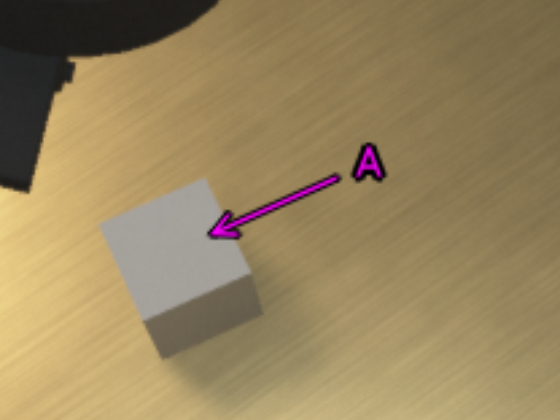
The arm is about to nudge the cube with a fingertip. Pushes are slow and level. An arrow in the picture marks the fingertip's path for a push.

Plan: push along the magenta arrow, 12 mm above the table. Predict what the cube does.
It slides, and turns counterclockwise by about 10° (seen from above).

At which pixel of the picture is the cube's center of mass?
[183, 270]

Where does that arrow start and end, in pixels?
From [336, 178] to [213, 233]
